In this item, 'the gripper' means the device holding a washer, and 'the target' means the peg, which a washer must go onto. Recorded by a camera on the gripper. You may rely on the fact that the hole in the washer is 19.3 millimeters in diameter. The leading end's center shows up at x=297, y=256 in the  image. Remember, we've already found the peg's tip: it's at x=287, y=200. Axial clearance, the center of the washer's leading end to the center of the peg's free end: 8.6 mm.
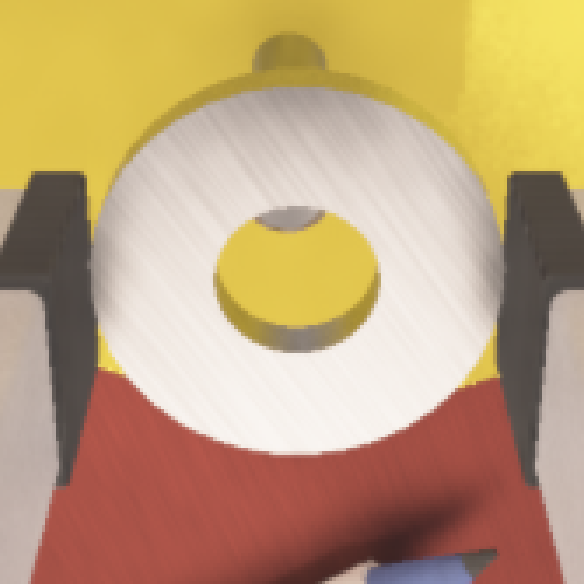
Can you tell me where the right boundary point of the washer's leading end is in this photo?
x=496, y=258
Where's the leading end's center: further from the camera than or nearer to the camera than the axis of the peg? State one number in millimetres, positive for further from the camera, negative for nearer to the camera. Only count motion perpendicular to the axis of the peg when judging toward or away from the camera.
2.7
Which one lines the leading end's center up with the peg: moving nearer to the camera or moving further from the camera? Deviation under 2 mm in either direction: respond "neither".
nearer
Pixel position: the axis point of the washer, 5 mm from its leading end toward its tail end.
x=297, y=276
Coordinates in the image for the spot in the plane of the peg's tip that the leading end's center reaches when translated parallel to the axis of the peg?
x=297, y=219
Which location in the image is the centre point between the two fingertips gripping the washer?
x=297, y=269
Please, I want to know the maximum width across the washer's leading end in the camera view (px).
399 px
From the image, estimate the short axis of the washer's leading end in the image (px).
354 px
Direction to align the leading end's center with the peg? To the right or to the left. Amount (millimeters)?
left, 1.3 mm
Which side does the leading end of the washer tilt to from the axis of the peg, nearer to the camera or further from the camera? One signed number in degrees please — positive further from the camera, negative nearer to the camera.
6
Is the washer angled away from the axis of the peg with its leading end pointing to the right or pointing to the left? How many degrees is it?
0°
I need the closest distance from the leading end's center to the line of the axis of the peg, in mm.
3.0 mm
